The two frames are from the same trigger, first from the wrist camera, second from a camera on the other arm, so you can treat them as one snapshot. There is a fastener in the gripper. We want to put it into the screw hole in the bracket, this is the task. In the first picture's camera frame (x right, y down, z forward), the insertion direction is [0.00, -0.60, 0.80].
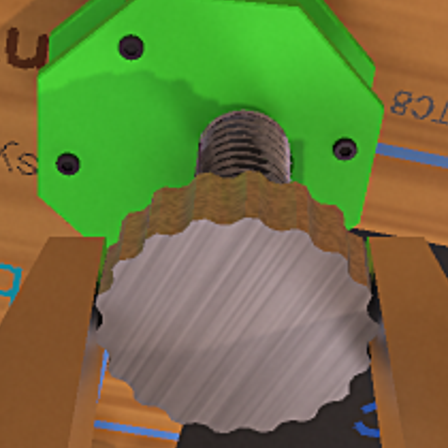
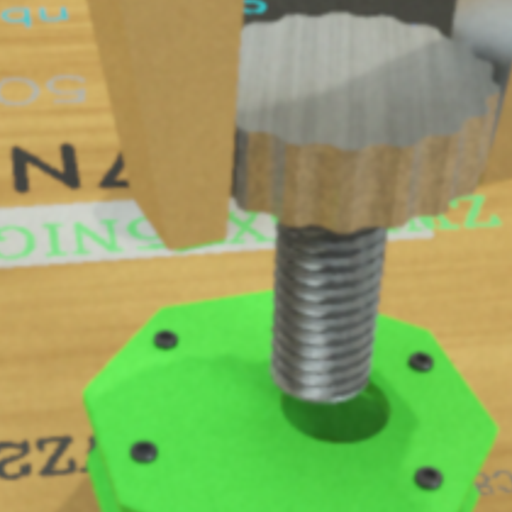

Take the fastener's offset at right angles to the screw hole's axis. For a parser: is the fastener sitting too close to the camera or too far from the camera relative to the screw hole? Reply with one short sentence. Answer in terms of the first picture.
It is too close to the camera.

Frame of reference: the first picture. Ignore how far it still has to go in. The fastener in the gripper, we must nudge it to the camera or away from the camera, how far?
Away from the camera, 5.4 mm.

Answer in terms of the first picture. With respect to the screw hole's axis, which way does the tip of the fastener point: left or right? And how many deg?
2 degrees right

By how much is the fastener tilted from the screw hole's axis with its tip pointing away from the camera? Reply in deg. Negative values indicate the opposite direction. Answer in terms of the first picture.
2

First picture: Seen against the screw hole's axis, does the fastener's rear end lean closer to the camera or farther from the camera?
closer
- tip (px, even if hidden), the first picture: [244, 146]
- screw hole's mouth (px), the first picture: [245, 165]
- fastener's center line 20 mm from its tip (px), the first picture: [241, 212]
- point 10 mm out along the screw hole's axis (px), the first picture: [245, 198]
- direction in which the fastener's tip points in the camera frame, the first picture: [0.03, -0.57, 0.82]
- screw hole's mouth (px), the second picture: [335, 405]
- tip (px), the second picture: [319, 373]
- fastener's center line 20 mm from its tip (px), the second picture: [328, 265]
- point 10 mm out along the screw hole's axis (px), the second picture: [343, 355]
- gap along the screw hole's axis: 2.3 mm
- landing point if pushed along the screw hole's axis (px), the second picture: [318, 384]
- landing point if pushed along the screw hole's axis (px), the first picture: [244, 139]

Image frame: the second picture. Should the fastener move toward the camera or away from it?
toward

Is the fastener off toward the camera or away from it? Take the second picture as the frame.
away
